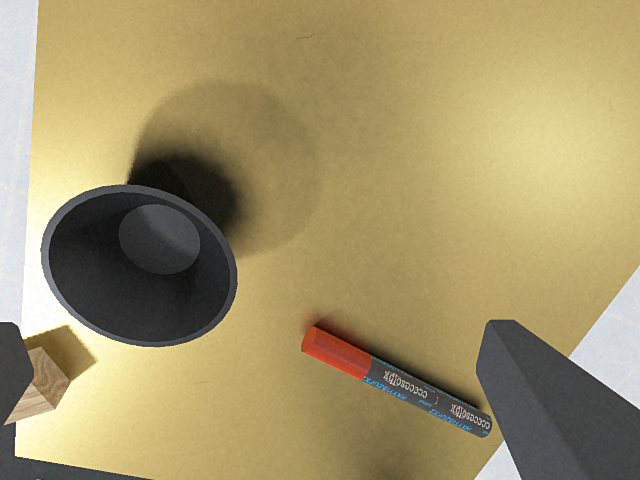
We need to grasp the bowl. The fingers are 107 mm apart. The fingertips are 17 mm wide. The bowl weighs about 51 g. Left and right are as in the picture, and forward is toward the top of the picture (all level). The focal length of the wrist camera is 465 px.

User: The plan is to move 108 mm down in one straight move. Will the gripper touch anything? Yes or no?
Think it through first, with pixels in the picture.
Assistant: Path of the gripper's tip: [258, 346] to [278, 180]
Height above the table: 133 mm to 25 mm
After 99 mm, a finger hits the bowl at [148, 187].
Answer: Yes

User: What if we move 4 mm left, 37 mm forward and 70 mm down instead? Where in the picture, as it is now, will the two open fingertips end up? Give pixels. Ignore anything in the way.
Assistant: [91, 116] and [416, 120]

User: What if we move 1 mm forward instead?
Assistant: [24, 344] and [481, 341]
